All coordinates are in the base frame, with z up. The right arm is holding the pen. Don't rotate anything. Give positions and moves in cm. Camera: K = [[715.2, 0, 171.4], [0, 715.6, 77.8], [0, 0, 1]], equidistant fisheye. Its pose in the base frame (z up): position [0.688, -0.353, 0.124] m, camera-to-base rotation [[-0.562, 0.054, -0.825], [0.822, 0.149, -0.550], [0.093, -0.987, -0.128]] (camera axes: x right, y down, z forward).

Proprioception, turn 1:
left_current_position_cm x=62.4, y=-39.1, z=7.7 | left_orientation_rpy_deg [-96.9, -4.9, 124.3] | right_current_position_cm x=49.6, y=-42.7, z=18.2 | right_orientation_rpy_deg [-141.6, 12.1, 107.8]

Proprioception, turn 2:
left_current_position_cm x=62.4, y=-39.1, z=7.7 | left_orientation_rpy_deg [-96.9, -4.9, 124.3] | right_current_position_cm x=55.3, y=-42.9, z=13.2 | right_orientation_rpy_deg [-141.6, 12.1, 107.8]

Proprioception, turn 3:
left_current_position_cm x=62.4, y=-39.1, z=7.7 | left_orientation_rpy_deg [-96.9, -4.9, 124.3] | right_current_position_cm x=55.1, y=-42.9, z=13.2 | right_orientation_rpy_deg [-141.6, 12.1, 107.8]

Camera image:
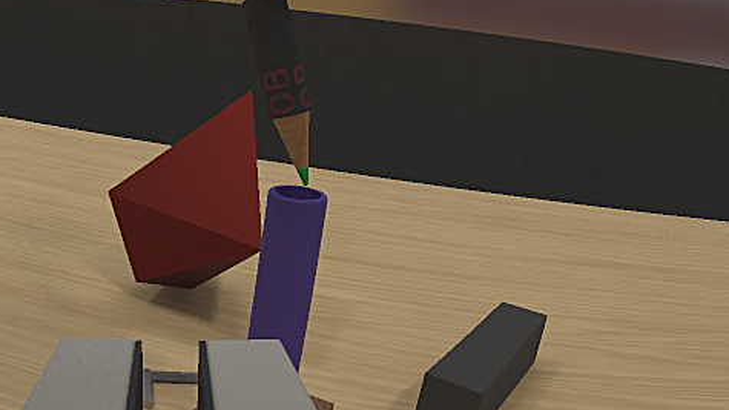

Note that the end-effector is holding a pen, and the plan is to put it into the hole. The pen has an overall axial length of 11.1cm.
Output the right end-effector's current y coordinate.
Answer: -42.9
